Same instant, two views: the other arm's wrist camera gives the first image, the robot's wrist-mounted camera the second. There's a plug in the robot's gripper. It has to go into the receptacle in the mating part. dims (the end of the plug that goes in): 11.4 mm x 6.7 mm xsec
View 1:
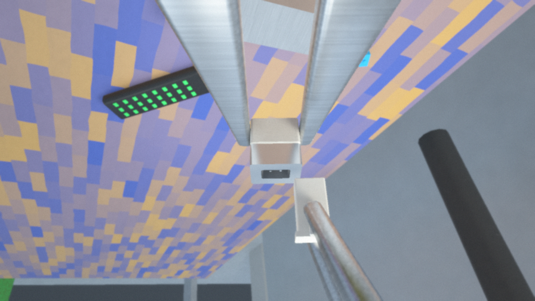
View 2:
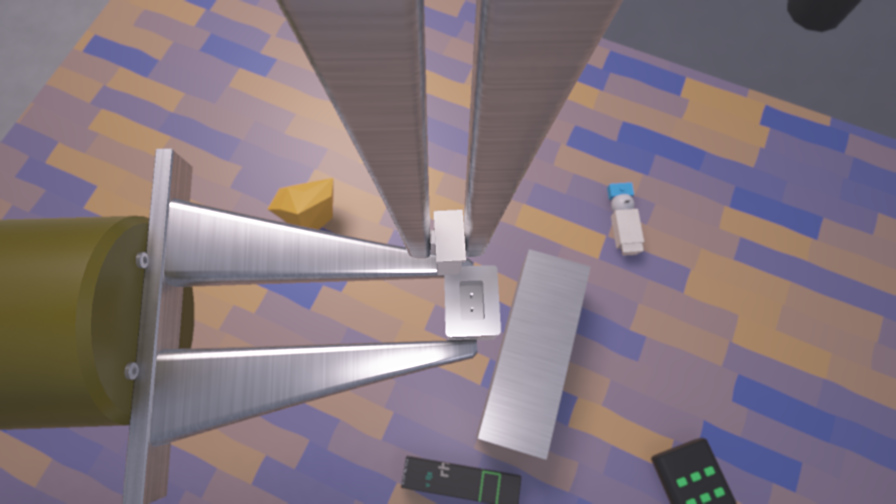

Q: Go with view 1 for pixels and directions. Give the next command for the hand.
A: Tilt the plug's tail end 3° toward the viewer, pivoting on its tip. Move the plug 12.8 mm to the left and 5.6 mm away from the viewer. Then guide it straight in.
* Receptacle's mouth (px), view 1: (275, 174)
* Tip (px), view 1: (308, 181)
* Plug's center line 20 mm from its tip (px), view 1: (313, 233)
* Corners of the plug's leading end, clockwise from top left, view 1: (294, 178), (324, 177), (322, 184), (293, 185)
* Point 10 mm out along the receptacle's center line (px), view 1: (276, 196)
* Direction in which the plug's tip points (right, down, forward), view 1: [-0.02, -0.85, 0.52]
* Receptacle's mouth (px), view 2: (472, 300)
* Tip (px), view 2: (447, 255)
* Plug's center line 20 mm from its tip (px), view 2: (449, 237)
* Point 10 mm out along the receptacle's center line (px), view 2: (472, 295)
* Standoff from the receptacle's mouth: 7.2 mm
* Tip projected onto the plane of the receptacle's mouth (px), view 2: (447, 260)
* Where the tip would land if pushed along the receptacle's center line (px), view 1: (307, 165)
